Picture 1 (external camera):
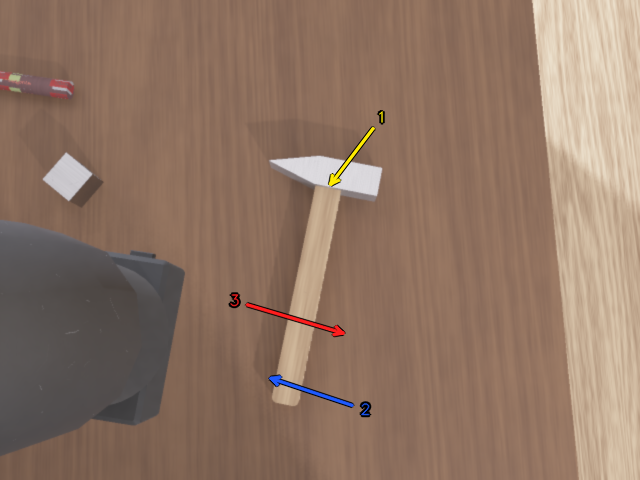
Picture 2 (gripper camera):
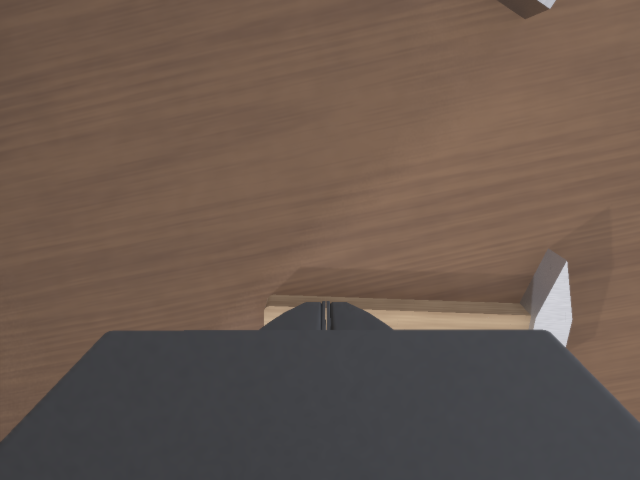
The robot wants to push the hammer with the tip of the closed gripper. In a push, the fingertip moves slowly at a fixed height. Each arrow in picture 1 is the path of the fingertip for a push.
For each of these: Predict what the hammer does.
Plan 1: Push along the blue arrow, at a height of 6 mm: It slides, and turns clockwise by about 10° (seen from above).
